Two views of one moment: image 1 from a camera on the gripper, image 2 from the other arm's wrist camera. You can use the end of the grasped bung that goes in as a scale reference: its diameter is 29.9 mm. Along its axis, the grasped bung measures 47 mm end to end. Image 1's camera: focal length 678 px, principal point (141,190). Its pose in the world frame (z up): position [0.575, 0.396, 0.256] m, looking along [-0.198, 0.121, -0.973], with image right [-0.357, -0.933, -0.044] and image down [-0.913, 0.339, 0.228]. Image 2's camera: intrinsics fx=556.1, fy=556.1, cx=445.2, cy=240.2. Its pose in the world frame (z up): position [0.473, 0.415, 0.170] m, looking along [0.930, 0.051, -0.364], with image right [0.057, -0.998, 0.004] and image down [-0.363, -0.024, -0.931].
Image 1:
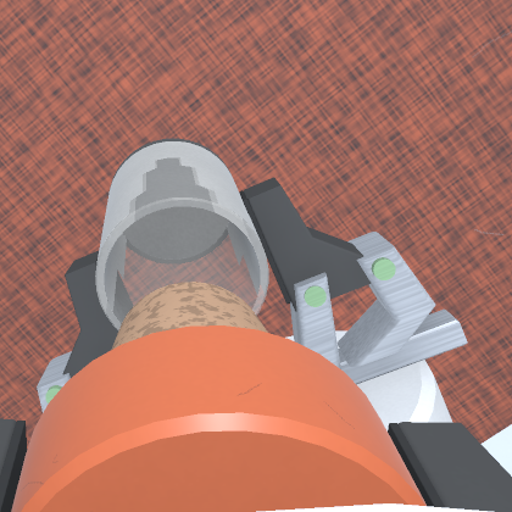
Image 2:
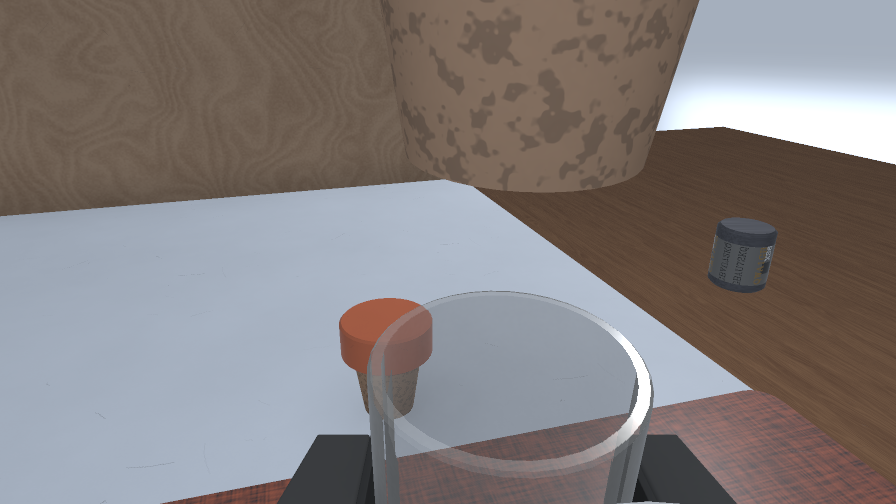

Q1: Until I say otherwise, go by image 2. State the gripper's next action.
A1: It's lined up and straight, so slide it straight in.

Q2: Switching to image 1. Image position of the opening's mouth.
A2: (182,280)

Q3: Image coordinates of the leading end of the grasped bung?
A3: (190,349)

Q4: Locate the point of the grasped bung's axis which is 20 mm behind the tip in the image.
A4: (200,431)

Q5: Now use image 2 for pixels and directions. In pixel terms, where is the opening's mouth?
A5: (507,361)

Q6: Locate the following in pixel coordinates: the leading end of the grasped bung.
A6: (522,150)

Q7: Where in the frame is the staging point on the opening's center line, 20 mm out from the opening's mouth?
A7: (518,206)

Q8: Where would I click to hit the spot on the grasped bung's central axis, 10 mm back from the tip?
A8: (529,45)

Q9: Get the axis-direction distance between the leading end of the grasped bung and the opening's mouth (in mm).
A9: 26 mm

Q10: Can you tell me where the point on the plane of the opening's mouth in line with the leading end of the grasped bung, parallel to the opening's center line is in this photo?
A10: (507,360)

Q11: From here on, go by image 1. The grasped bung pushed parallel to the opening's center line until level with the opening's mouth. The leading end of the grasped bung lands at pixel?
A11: (182,279)
